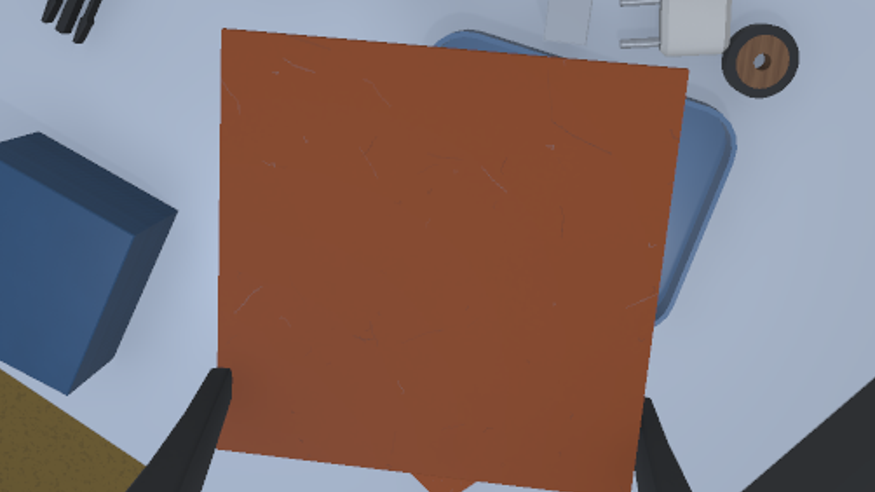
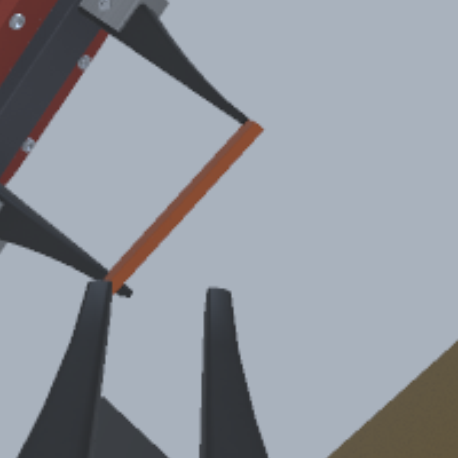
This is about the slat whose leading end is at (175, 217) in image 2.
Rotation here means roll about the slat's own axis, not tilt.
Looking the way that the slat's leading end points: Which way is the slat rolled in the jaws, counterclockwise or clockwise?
Counterclockwise
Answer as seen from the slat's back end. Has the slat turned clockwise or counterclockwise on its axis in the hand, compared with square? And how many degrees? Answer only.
Counterclockwise, 8 degrees
